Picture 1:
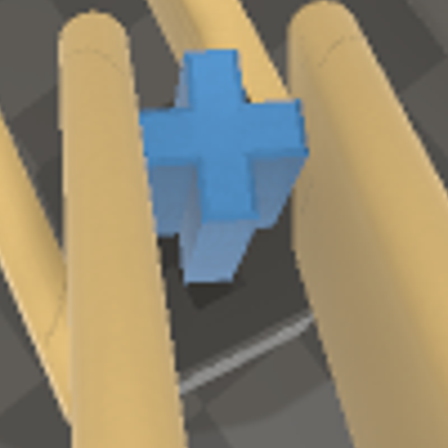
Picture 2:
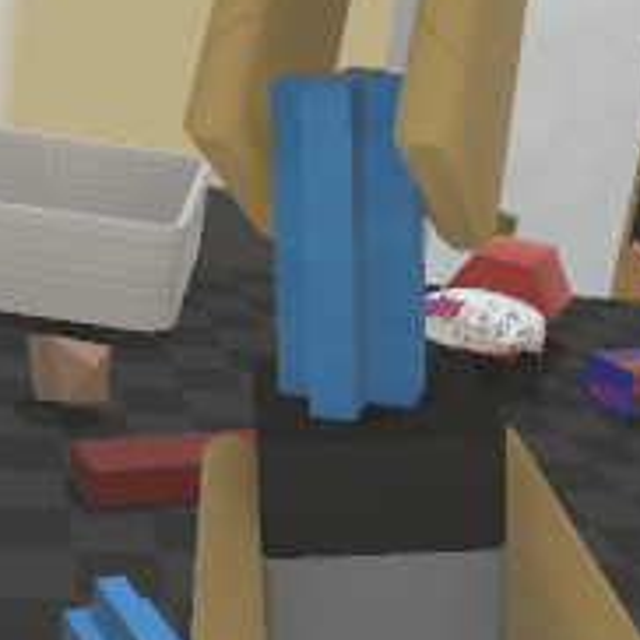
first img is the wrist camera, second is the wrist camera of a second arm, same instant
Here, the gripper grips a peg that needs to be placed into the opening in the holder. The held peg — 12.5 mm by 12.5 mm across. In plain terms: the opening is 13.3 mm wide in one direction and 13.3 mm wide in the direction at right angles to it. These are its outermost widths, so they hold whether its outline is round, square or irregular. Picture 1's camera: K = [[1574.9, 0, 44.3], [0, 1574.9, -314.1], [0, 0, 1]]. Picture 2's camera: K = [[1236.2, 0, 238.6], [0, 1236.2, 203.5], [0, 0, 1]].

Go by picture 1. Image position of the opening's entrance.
(186, 226)
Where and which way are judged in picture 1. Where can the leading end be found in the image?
(199, 209)
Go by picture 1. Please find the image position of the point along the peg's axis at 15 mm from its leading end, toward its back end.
(209, 172)
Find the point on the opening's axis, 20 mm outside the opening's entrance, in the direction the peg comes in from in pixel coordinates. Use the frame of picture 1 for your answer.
(200, 178)
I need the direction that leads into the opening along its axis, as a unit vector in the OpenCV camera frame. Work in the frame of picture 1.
[0.03, 0.49, 0.87]
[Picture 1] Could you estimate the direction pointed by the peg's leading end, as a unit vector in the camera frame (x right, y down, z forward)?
[0.03, 0.49, 0.87]
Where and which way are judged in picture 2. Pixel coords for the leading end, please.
(351, 395)
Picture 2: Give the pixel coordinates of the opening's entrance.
(369, 392)
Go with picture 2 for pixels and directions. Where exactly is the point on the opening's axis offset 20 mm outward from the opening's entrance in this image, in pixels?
(365, 179)
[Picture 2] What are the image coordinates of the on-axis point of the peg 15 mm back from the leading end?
(349, 235)
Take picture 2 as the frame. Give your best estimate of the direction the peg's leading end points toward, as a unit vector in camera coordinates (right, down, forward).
[0.04, 0.97, 0.23]
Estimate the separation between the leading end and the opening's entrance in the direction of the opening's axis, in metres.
0.000
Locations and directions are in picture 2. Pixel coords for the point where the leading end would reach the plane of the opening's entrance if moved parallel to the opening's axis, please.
(351, 397)
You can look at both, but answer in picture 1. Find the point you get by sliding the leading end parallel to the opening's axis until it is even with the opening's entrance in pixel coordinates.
(199, 209)
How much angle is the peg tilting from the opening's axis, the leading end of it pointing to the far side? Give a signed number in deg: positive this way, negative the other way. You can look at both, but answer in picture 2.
0
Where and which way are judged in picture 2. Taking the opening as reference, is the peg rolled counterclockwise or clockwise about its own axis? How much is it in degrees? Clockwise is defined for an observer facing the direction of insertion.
21° clockwise
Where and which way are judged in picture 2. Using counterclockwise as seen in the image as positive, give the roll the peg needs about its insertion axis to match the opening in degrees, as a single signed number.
21
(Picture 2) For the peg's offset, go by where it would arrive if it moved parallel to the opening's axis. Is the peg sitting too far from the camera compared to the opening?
No
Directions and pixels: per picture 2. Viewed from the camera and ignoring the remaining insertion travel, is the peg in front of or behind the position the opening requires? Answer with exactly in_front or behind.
in_front
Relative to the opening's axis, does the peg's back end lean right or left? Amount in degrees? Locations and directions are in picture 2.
0°
